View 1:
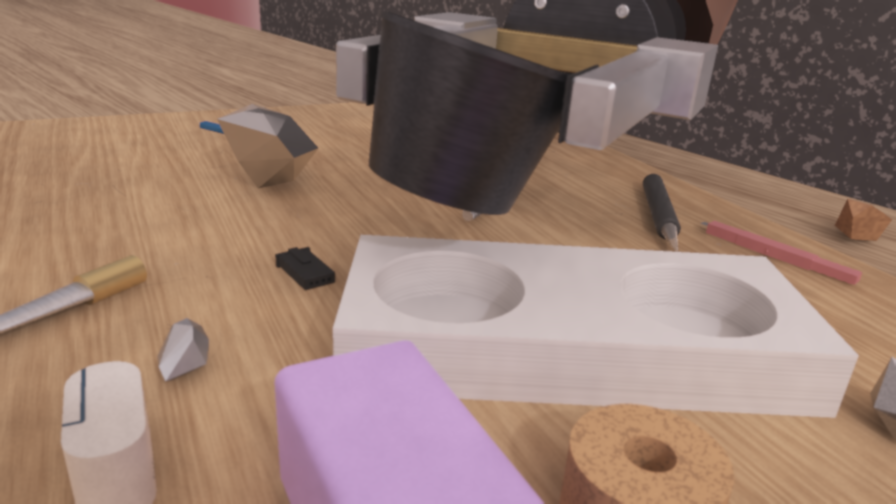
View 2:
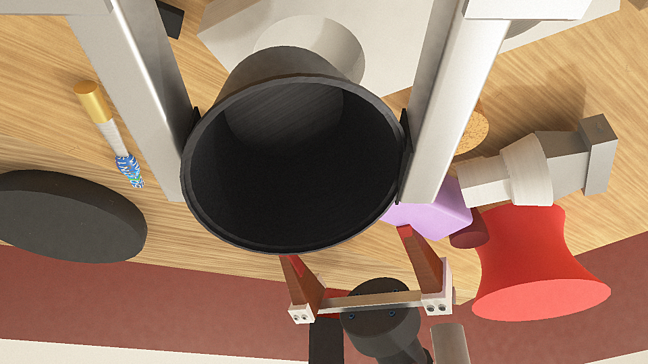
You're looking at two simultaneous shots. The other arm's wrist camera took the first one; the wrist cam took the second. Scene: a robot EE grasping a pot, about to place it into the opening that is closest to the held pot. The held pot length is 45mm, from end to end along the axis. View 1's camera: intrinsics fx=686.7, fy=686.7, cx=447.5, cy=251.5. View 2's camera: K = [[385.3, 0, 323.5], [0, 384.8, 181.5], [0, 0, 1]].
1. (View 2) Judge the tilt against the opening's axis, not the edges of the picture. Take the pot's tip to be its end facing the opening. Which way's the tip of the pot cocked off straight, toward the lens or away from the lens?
Away

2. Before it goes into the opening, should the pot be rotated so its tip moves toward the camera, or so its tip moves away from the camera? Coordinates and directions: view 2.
It should be rotated so its tip moves toward the camera.

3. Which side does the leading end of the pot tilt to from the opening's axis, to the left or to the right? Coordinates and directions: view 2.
left

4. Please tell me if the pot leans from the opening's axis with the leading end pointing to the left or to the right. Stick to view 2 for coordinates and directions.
left

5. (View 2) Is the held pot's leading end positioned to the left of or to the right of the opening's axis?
left

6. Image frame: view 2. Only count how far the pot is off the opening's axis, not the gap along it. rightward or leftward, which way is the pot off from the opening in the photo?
leftward

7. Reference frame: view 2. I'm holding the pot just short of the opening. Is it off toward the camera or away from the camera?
It's off toward the camera.
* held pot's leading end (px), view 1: (439, 185)
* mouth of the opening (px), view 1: (449, 283)
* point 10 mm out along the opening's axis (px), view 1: (451, 255)
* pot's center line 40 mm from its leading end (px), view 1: (481, 61)
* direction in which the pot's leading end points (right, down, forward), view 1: [-0.31, 0.90, 0.29]
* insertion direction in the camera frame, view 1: [-0.06, 0.90, 0.43]
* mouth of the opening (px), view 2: (308, 67)
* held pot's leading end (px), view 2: (284, 106)
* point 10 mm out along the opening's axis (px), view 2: (308, 82)
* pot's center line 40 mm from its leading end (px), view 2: (297, 172)
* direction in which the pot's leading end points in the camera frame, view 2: [-0.17, -0.64, 0.74]
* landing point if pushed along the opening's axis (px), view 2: (289, 57)
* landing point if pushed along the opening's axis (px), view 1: (435, 270)
